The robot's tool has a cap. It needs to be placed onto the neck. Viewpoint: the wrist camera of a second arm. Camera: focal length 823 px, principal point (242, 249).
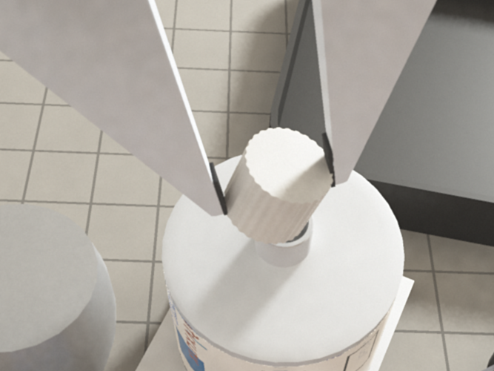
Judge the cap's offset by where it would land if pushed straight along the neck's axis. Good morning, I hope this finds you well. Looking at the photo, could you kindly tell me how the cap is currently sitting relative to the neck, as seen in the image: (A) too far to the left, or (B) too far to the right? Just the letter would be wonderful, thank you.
A

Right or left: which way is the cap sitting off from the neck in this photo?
left

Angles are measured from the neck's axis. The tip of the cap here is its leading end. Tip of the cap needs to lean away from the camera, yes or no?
Yes

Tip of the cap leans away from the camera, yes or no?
No

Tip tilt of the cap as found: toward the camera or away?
As found, the tip is tilted 5° toward the camera.

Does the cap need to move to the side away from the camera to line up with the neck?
Yes

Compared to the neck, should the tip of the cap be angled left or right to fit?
Right.

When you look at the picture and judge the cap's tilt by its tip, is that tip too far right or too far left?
The tip is too far left.

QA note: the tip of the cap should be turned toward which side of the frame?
Right
